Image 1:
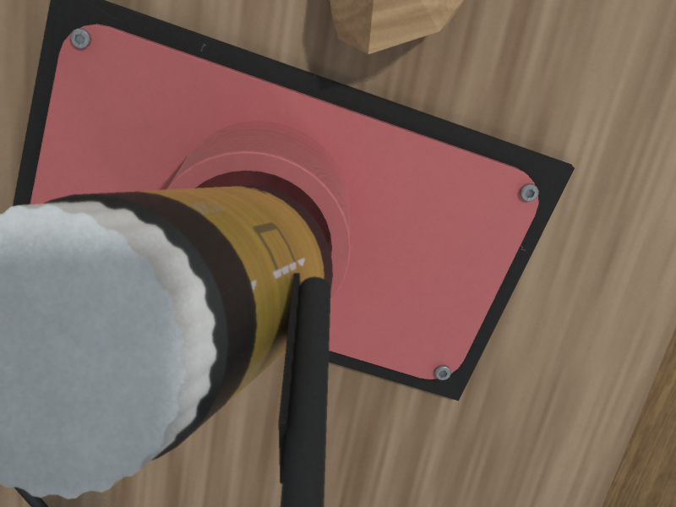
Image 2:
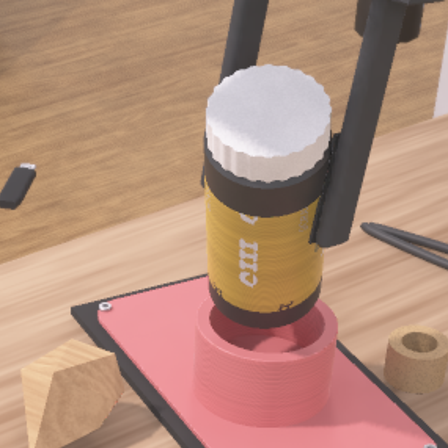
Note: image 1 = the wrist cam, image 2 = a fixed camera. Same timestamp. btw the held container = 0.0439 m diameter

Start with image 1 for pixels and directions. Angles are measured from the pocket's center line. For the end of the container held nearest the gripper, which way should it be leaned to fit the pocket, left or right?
right

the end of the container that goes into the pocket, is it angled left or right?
right

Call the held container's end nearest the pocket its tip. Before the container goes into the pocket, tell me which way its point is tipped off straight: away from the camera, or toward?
Away

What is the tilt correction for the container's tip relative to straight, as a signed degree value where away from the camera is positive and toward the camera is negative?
-14.8°

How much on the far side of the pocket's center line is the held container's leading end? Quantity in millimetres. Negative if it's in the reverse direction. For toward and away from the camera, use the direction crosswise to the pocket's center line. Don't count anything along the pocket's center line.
-1.3

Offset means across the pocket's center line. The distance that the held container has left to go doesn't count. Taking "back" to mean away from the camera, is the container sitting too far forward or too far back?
too far forward
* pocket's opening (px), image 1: x=250, y=248
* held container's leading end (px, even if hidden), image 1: x=252, y=269
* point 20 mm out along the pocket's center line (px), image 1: x=242, y=279
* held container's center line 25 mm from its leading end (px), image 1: x=219, y=282
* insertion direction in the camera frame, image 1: [0.00, -0.41, 0.91]
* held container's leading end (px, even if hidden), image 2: x=264, y=285
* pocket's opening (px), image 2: x=267, y=320
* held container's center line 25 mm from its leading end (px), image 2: x=265, y=245
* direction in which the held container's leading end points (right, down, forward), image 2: [0.06, 0.50, 0.86]
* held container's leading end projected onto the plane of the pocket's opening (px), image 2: x=261, y=318
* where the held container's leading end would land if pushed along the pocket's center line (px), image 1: x=258, y=245

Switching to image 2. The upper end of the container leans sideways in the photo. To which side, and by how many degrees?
Left, 2.4°

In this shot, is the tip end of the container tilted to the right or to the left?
It's tilted to the right.

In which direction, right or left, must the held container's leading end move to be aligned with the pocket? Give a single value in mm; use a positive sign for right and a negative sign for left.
2.2
